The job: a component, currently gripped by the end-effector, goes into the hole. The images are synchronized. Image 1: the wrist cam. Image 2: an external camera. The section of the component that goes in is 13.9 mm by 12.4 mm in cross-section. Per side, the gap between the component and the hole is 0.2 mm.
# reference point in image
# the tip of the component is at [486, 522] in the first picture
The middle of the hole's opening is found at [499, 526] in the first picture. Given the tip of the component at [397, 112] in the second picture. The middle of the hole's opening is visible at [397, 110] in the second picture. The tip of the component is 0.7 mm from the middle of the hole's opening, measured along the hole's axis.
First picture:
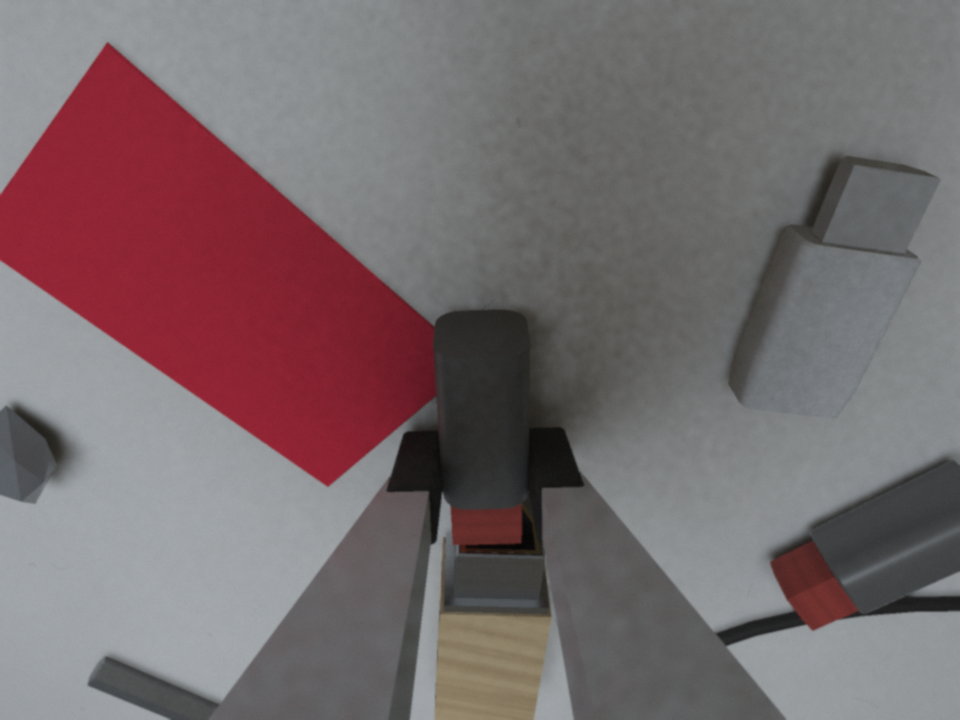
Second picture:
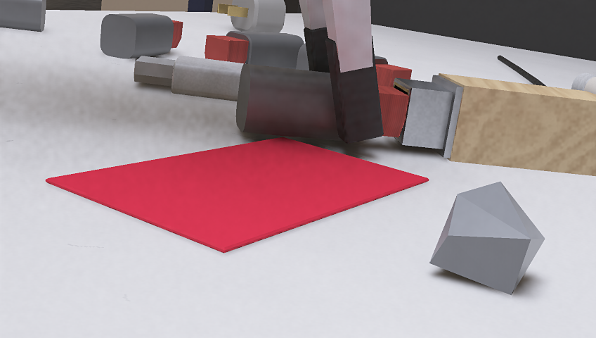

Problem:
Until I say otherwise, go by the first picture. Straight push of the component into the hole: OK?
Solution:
Not yet. Tilt the component's tail end 5 degrees to the right, pivoting on its tip. Move the component 2.8 mm to the right. Then guide it straight in.
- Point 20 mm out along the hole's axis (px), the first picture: [507, 451]
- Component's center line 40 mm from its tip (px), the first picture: [482, 359]
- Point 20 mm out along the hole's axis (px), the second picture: [331, 102]
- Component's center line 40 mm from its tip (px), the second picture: [262, 99]
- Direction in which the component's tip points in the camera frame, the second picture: [0.97, 0.07, 0.25]
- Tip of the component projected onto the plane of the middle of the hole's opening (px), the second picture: [399, 112]
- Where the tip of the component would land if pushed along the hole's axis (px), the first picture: [486, 525]
